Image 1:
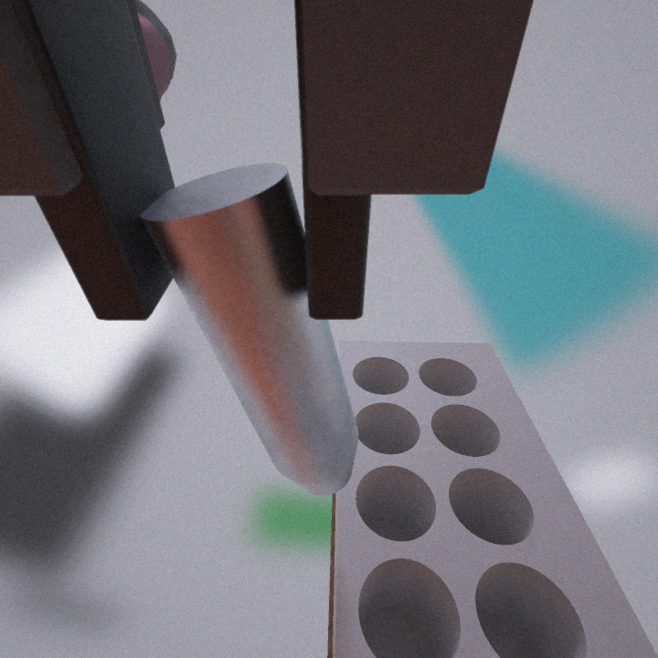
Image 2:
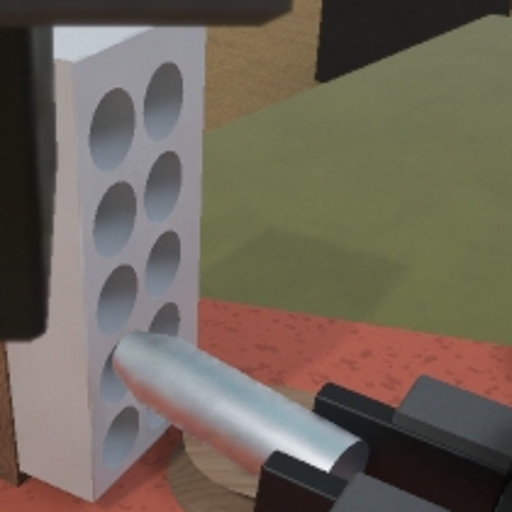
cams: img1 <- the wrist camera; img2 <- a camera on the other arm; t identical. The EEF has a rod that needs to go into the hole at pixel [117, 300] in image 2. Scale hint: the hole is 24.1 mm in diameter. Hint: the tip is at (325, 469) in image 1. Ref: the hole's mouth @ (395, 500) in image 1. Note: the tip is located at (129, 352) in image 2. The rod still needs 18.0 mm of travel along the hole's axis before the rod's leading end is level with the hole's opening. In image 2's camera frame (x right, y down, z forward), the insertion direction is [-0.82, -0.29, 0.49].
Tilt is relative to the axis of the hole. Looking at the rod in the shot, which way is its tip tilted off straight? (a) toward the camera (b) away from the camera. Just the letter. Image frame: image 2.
b
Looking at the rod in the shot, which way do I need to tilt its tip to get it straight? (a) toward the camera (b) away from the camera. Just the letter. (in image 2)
a
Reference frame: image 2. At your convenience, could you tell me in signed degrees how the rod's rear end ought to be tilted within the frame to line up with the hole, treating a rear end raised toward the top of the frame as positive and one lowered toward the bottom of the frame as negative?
+9.5°
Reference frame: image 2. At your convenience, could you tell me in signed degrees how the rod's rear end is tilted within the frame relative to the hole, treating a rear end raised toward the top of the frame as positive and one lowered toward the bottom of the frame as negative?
-9.5°
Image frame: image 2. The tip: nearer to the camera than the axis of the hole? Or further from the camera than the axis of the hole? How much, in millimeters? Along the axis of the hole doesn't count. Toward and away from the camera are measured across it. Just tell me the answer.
nearer, 15.3 mm
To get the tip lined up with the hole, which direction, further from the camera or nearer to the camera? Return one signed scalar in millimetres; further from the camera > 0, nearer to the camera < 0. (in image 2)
15.3
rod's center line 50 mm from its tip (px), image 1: (269, 326)
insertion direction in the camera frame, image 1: [0.00, 0.82, 0.57]
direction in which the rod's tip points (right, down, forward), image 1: [0.21, 0.78, 0.59]
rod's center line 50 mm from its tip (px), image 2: (260, 430)
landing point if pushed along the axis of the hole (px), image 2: (80, 336)
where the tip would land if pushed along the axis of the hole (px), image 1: (326, 505)
